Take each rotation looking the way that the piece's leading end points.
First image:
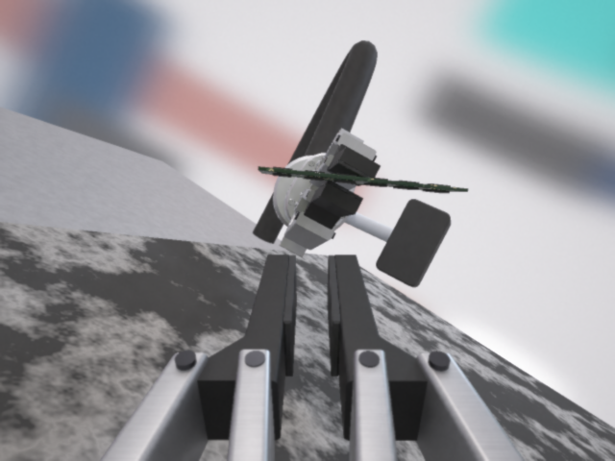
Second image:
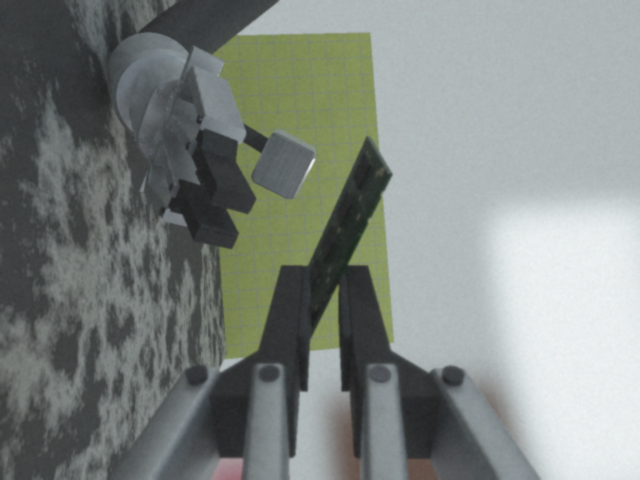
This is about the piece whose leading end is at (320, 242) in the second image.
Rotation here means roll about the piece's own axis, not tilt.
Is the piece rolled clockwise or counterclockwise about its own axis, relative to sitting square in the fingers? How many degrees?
22 deg clockwise
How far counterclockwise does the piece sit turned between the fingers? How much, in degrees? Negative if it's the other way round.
-22
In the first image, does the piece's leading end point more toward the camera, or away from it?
toward
